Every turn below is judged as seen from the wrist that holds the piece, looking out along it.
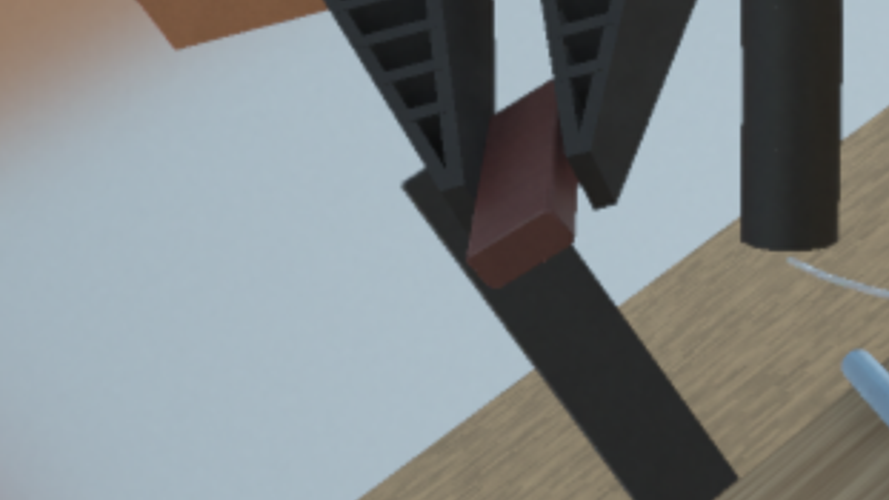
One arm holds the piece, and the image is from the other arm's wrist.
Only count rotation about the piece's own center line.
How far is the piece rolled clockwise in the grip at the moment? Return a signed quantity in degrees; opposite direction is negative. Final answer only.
18
